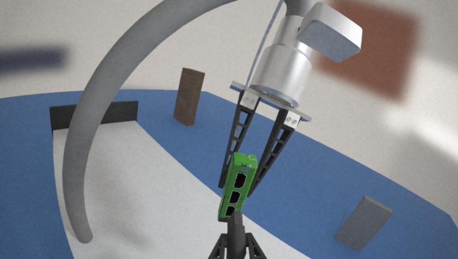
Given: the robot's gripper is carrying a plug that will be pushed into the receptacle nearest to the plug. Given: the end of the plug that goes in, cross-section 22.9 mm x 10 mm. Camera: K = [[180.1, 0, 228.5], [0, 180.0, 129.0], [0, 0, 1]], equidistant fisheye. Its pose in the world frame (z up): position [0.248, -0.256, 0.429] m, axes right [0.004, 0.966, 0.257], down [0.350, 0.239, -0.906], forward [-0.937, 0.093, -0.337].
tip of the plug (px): (235, 216)
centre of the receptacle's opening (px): (234, 197)
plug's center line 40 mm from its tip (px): (236, 249)
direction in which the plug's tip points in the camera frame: [0.00, -0.46, 0.89]
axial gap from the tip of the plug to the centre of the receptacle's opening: 30 mm
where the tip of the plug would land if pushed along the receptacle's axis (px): (234, 196)
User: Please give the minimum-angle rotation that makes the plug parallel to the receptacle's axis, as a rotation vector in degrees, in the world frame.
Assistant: [0, 0, 0]
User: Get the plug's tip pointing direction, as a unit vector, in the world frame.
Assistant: [-0.99, -0.03, 0.12]
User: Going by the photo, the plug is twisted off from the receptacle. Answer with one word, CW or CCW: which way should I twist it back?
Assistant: CCW
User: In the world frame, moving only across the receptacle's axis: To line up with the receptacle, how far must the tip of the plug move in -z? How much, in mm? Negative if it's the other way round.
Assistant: 2
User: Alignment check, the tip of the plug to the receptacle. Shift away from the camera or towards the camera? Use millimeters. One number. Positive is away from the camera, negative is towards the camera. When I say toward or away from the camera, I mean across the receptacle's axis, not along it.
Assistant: 2
